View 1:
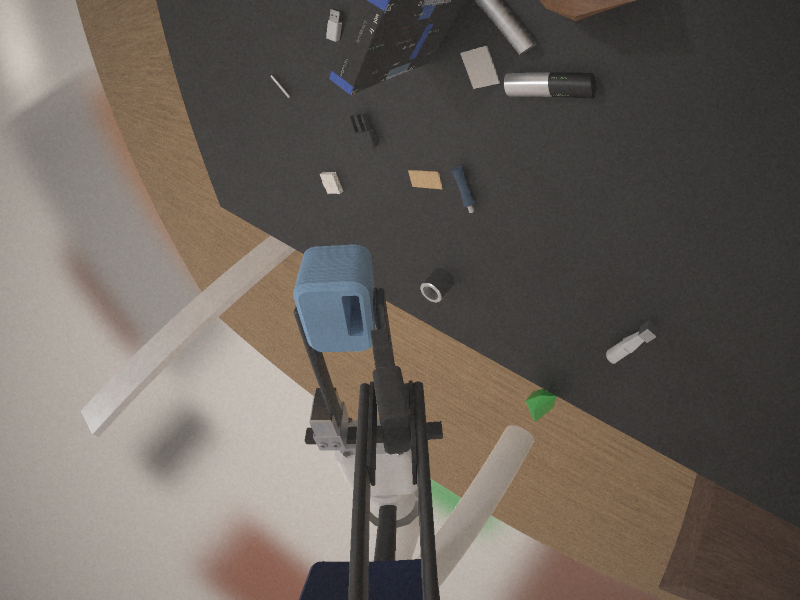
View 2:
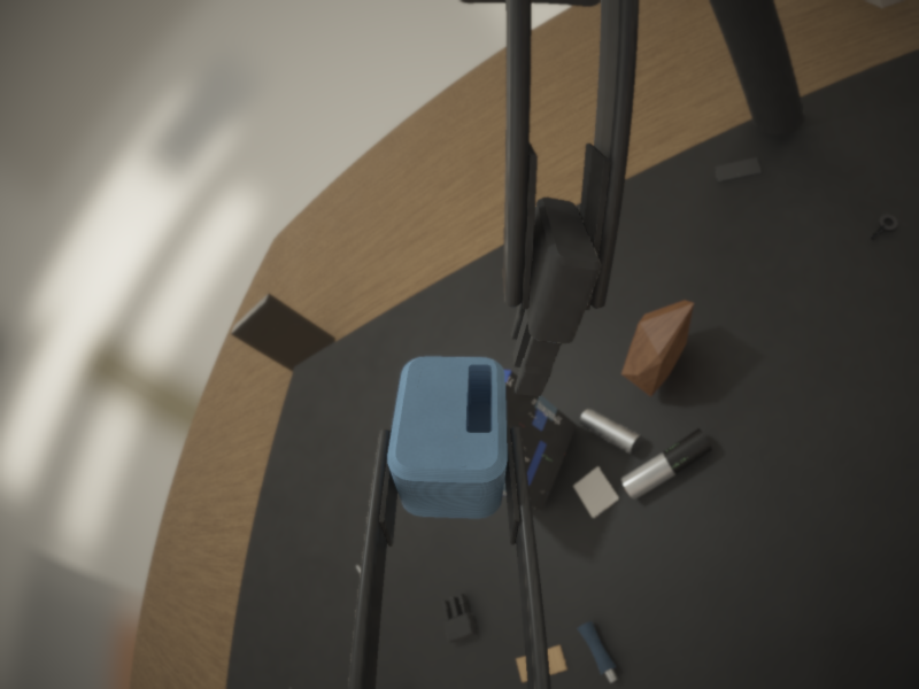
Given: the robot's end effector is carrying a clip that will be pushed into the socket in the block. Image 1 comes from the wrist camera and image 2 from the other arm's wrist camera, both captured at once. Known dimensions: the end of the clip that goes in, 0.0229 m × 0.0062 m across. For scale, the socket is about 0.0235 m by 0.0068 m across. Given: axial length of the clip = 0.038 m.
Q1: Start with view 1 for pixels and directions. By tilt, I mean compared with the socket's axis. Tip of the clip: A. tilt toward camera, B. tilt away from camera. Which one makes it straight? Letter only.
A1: A
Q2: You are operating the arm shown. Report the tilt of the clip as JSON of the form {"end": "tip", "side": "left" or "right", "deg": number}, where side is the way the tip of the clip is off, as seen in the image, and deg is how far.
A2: {"end": "tip", "side": "left", "deg": 8}
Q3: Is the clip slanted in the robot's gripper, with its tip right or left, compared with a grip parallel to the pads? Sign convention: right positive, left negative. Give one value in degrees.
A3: -8
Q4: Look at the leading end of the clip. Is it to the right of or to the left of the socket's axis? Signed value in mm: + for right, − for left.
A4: 11.3
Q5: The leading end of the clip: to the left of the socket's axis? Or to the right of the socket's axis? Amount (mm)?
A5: right, 11.3 mm
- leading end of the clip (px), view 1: (380, 348)
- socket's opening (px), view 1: (353, 317)
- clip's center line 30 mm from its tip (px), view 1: (393, 416)
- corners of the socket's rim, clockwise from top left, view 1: (340, 296), (358, 295), (364, 335), (348, 336)
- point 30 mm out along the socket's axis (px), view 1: (348, 379)
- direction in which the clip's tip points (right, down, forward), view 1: [-0.17, -0.66, 0.73]
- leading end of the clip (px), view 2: (525, 362)
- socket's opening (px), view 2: (479, 396)
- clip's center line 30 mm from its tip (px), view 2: (557, 259)
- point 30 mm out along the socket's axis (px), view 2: (480, 313)
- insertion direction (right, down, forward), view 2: [0.03, 0.70, 0.71]
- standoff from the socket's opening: 15.4 mm
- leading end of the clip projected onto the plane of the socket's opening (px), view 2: (520, 400)
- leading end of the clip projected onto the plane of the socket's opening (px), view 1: (381, 318)
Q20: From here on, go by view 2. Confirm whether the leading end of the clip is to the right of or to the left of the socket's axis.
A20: right
